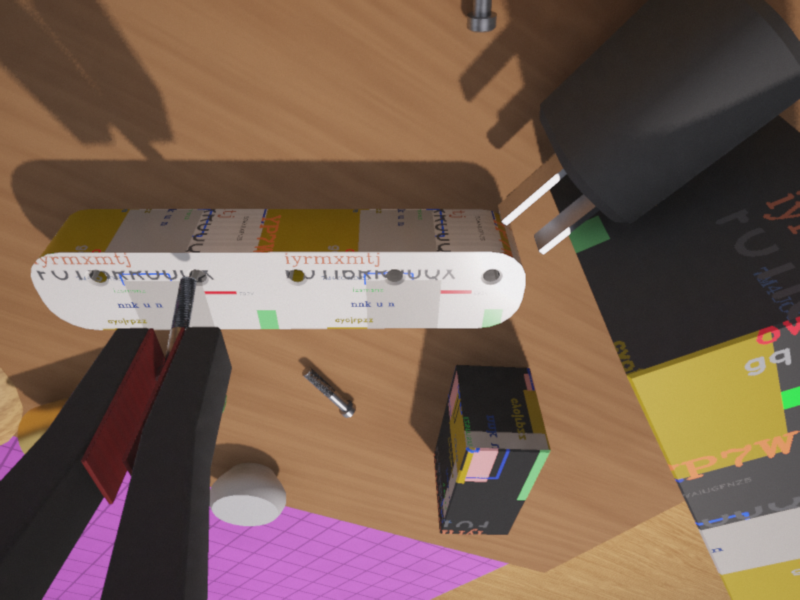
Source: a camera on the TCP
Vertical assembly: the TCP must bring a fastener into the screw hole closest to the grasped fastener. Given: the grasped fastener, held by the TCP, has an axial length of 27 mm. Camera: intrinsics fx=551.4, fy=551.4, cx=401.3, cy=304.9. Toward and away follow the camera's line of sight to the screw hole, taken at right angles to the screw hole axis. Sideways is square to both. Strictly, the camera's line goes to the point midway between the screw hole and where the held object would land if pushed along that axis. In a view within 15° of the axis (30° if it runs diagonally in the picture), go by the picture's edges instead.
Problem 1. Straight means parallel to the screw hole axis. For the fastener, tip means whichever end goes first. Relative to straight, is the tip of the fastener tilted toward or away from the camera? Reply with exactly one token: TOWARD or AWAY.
TOWARD
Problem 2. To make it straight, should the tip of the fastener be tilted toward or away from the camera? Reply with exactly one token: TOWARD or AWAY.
AWAY
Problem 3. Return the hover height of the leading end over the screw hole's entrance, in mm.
5 mm
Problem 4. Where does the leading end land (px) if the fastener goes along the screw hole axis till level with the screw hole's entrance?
(193, 267)
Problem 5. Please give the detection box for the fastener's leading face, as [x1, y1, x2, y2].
[179, 275, 197, 285]
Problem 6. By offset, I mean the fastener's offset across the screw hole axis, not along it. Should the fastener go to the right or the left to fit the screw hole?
It should go to the right.
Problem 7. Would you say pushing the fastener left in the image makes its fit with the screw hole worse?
Yes
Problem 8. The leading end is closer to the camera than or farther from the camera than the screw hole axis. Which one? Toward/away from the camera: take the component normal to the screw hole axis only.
closer
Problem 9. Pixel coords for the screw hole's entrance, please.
(197, 277)
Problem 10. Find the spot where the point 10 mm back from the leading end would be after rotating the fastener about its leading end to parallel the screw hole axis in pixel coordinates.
(177, 309)
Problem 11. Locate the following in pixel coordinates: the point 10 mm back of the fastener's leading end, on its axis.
(182, 315)
